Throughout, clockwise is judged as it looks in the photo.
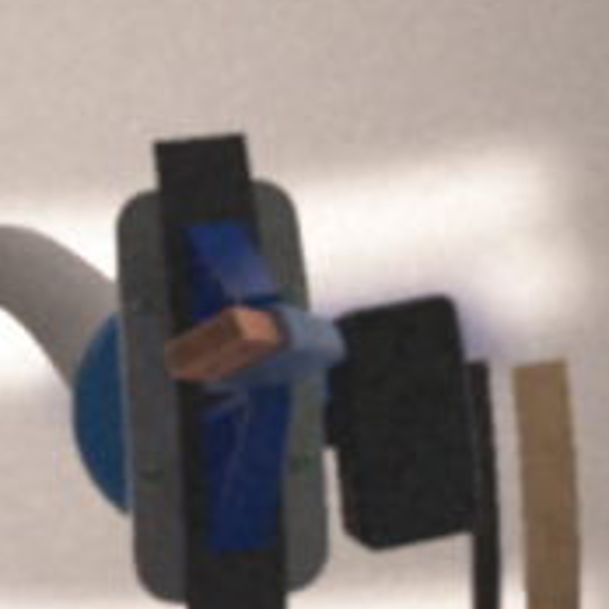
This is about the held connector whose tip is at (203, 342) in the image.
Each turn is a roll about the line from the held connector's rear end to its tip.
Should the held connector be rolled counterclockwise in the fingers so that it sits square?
no
